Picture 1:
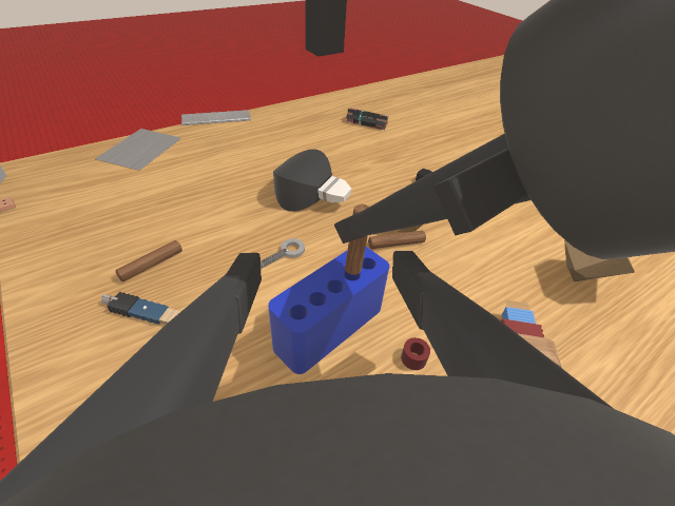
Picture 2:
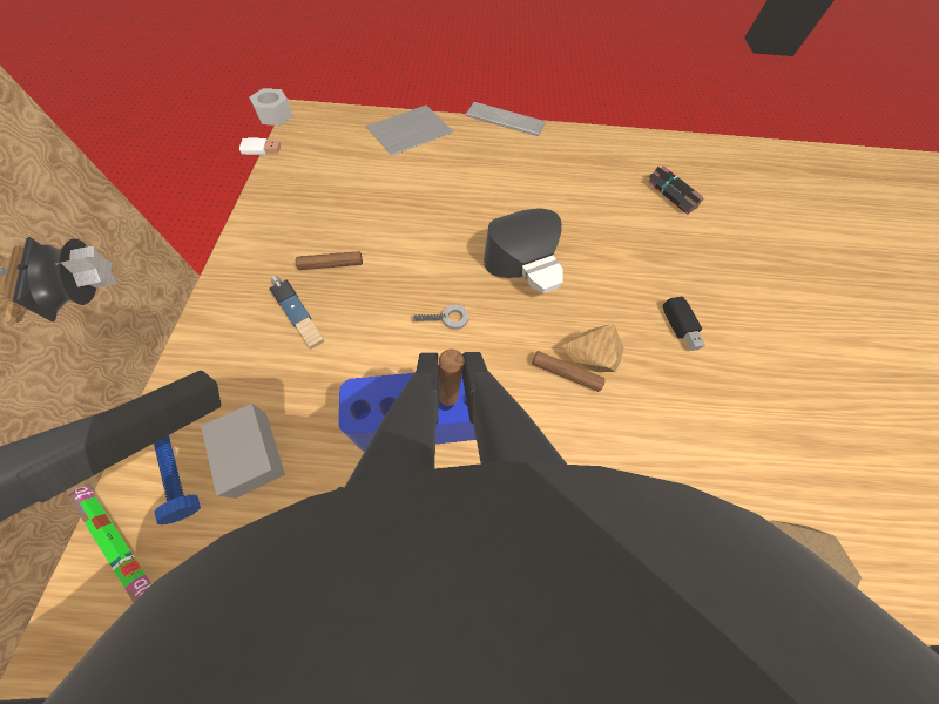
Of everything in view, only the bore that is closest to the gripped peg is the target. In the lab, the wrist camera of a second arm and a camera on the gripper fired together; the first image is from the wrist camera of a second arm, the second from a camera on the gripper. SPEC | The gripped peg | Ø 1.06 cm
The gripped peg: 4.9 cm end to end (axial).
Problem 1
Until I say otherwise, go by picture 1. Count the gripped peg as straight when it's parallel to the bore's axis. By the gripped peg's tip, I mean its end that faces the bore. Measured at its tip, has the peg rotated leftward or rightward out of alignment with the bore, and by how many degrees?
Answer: Leftward, 2°
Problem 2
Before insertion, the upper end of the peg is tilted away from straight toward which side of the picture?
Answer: Right
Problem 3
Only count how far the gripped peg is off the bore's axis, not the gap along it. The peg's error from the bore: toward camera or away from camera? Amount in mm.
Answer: Away from camera, 2 mm.
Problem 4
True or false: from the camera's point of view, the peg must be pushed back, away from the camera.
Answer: False
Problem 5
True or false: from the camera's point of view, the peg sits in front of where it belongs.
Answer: False
